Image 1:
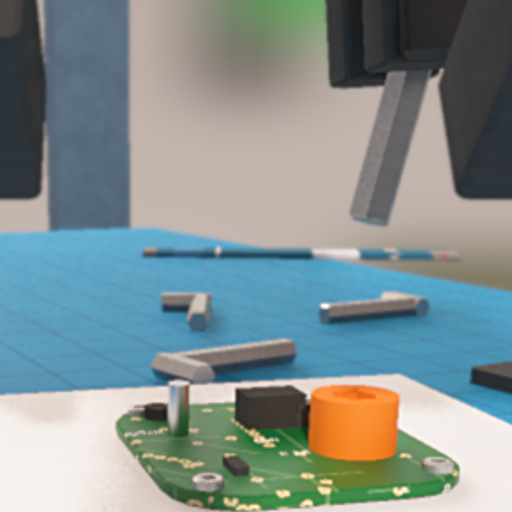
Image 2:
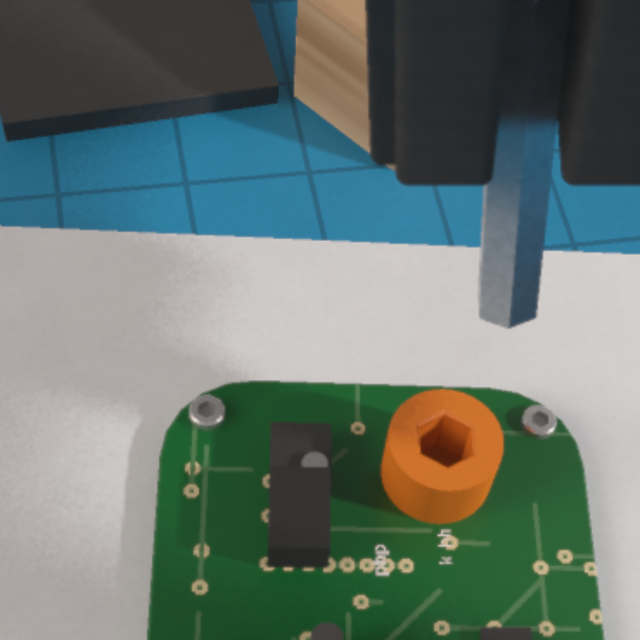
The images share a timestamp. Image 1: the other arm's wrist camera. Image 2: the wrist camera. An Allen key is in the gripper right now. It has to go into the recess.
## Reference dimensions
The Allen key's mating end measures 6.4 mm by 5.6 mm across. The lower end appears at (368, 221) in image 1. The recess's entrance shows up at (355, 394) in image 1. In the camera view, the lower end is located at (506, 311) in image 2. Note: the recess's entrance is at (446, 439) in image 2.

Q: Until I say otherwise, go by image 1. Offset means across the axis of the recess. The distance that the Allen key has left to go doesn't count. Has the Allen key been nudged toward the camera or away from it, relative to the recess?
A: Toward it

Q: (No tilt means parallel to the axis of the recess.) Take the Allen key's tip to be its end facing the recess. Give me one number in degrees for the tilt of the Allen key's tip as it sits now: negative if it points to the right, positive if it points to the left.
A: +12.2°

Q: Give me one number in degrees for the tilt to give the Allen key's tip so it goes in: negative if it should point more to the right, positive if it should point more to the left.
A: -12.2°

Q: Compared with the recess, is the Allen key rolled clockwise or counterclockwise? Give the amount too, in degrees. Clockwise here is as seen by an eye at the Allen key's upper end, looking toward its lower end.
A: 2.7° clockwise

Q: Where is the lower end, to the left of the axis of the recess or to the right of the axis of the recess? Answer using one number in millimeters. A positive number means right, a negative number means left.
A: 0

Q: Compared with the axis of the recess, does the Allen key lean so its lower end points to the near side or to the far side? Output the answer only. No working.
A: near side
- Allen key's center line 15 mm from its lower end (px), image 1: (396, 120)
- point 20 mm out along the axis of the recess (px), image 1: (363, 265)
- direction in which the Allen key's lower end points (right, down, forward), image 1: [-0.25, 0.96, 0.12]
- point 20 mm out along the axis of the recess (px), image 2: (474, 343)
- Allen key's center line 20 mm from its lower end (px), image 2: (521, 127)
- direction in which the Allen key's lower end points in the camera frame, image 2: [0.00, 0.70, 0.72]
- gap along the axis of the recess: 27 mm
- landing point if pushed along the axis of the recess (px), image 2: (463, 443)
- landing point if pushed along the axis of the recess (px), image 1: (357, 397)
